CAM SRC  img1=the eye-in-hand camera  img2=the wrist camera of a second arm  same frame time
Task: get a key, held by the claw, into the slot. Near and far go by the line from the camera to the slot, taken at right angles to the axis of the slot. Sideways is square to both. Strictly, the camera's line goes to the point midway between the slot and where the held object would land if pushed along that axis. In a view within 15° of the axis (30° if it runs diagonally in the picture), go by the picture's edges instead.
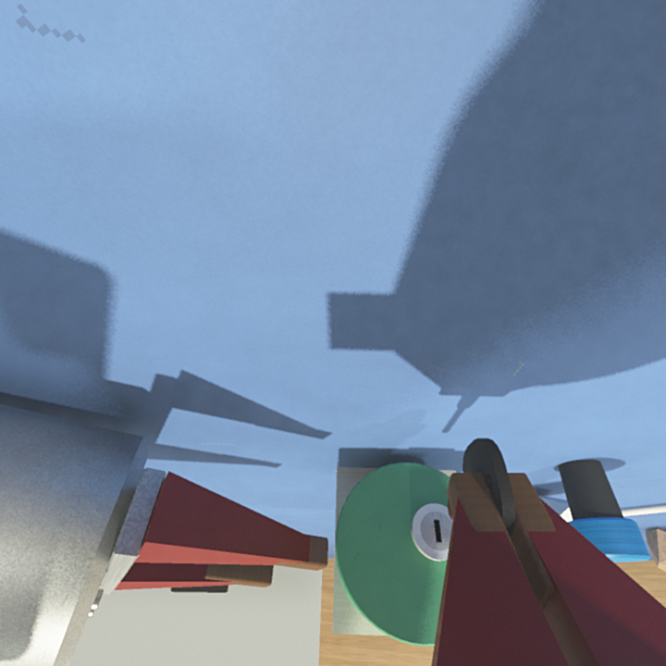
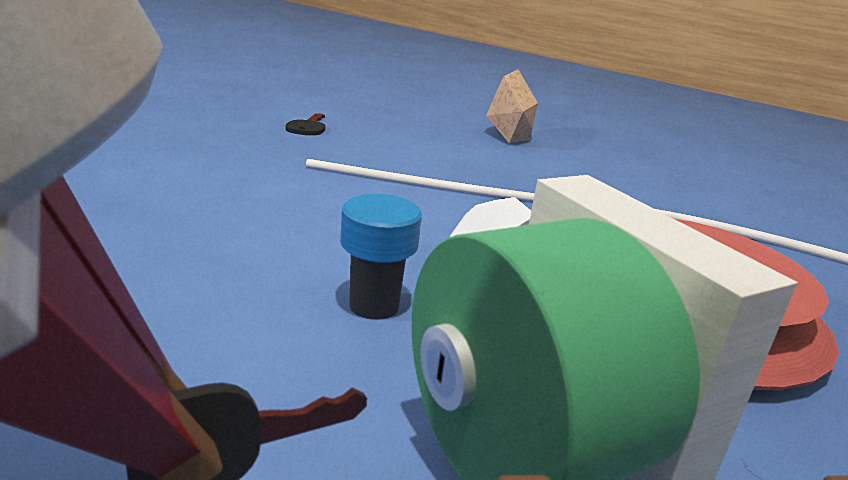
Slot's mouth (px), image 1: [437, 530]
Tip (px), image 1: [450, 510]
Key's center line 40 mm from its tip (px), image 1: [489, 486]
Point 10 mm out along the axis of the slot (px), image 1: [443, 527]
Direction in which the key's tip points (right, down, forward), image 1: [0.00, 0.57, 0.82]
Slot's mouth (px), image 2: [440, 368]
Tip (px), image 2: [365, 399]
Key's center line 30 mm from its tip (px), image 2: [231, 434]
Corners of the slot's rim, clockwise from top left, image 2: [440, 351], [445, 357], [441, 384], [436, 378]
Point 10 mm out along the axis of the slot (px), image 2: [403, 377]
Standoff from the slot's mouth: 19.0 mm
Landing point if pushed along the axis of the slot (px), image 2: [436, 380]
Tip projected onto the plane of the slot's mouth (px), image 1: [438, 518]

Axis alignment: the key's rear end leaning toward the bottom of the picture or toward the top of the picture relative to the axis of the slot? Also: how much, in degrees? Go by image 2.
0°

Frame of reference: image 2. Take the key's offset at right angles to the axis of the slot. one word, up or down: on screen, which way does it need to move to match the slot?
up

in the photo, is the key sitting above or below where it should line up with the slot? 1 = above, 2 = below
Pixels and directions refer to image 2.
2

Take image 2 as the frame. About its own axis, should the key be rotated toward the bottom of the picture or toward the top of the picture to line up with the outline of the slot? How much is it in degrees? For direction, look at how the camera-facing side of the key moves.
Down, 2°

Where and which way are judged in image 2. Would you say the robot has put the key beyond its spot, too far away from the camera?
Yes
